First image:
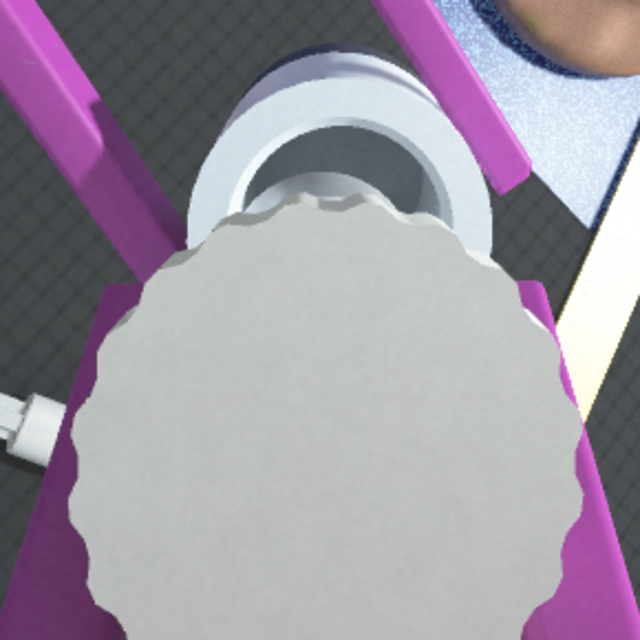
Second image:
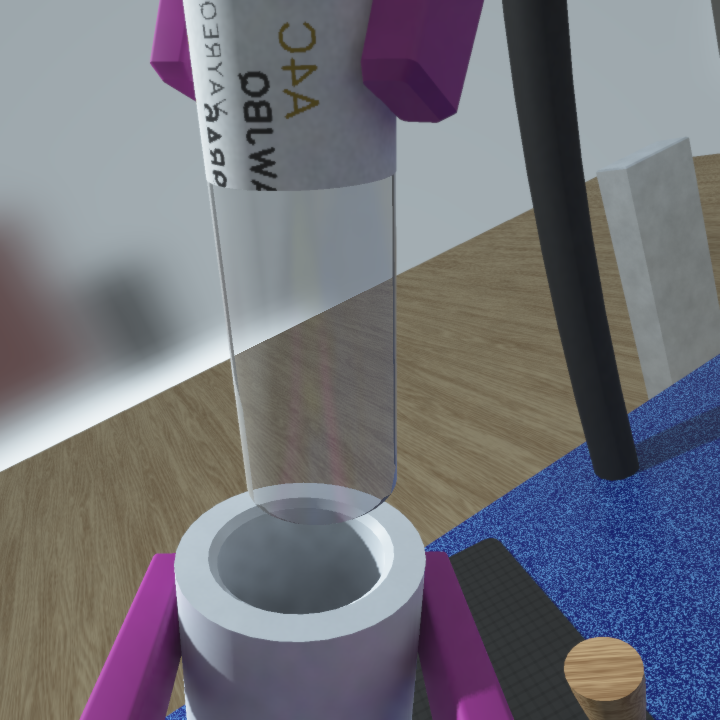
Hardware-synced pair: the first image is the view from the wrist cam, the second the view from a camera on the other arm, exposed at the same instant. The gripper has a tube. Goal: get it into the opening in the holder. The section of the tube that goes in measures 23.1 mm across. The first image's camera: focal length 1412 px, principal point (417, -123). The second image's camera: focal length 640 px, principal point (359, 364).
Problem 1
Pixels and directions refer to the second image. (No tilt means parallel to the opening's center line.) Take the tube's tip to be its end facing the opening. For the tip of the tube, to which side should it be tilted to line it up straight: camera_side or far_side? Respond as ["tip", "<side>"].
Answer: ["tip", "camera_side"]

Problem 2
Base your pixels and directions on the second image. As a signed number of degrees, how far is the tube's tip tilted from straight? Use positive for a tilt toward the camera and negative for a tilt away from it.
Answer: -5°

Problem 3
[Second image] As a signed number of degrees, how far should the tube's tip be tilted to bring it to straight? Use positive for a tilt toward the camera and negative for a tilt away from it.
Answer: +5°

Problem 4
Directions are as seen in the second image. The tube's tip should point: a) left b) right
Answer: a

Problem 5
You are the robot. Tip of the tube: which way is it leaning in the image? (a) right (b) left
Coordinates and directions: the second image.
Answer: a

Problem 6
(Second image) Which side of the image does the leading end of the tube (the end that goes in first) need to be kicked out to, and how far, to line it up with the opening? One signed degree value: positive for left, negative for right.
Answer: 4°

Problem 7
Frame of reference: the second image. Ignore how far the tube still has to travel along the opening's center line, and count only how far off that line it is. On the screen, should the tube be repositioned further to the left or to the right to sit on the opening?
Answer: It should be repositioned further to the left.

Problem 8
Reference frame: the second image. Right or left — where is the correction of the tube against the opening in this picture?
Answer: Left

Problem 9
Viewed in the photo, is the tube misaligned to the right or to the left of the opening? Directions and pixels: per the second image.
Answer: Right
